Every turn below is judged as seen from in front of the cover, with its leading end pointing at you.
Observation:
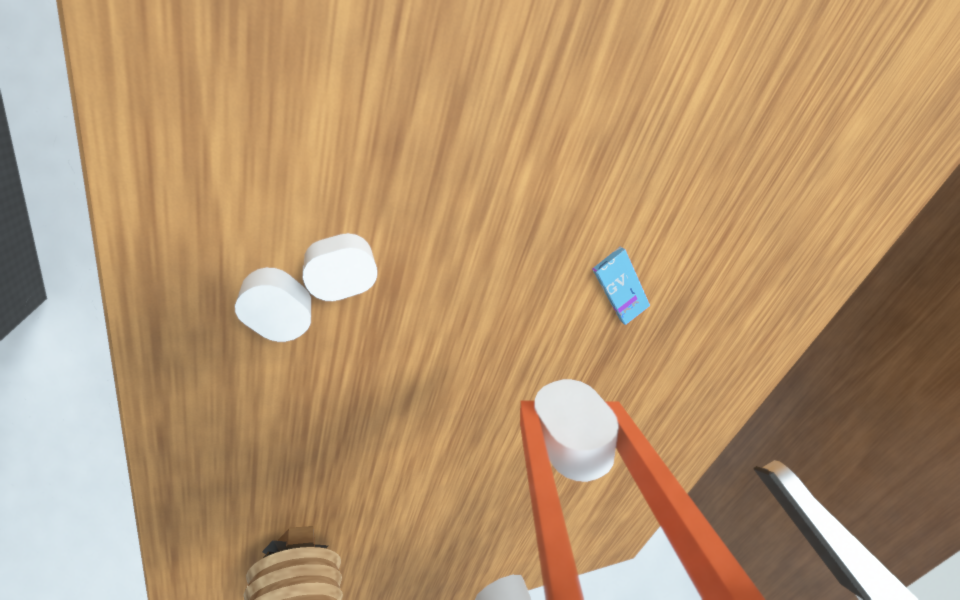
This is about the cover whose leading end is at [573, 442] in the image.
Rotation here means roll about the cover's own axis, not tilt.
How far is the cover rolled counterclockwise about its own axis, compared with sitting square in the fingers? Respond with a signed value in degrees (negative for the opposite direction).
-21.5

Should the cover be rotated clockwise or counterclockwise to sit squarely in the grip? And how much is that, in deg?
Counterclockwise, 21.5 degrees

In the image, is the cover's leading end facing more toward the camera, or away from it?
Away
